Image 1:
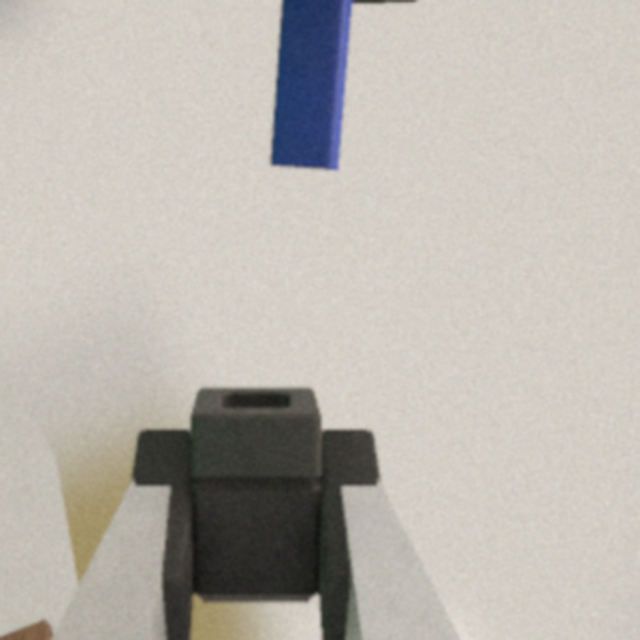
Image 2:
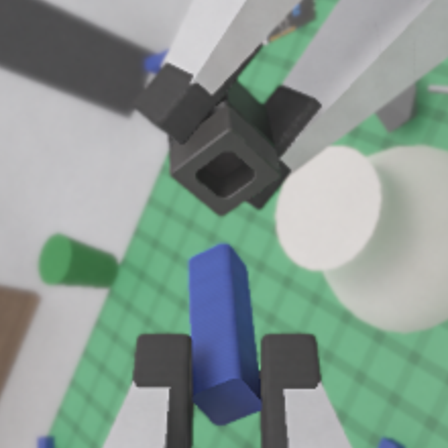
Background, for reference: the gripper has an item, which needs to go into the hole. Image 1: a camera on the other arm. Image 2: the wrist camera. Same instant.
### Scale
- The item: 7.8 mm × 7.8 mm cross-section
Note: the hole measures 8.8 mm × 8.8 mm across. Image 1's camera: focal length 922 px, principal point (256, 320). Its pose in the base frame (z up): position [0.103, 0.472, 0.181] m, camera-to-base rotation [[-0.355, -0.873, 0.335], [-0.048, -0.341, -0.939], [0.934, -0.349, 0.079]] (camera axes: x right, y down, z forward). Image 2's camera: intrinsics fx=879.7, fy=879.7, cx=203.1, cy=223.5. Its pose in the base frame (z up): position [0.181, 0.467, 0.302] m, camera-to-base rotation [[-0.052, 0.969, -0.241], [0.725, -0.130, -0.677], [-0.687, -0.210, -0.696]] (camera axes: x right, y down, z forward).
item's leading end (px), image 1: (304, 168)
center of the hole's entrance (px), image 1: (256, 399)
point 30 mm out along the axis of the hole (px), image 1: (256, 156)
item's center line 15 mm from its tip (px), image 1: (314, 40)
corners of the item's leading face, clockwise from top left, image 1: (267, 165), (332, 169), (339, 171), (278, 166)
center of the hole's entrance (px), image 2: (225, 175)
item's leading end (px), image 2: (218, 266)
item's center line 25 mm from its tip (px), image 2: (226, 385)
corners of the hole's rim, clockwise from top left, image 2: (192, 175), (228, 149), (258, 176), (223, 201)
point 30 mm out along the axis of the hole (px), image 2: (242, 290)
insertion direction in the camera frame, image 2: [-0.07, -0.66, 0.75]
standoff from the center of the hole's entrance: 29 mm
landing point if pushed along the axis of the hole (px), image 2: (205, 157)
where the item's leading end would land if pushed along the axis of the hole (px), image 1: (302, 399)

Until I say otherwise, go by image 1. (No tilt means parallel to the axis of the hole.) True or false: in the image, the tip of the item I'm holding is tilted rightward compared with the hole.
False

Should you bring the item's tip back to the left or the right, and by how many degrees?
The right, 4.0°

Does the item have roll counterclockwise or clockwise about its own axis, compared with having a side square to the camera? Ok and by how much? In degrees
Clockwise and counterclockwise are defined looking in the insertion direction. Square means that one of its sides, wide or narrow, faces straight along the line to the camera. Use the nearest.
clockwise, 8.2°

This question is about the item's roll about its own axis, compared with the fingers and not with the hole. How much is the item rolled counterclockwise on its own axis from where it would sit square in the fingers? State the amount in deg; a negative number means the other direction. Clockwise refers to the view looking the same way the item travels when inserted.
29.3

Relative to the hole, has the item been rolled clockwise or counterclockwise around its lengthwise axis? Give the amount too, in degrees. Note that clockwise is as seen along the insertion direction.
clockwise, 11.1°
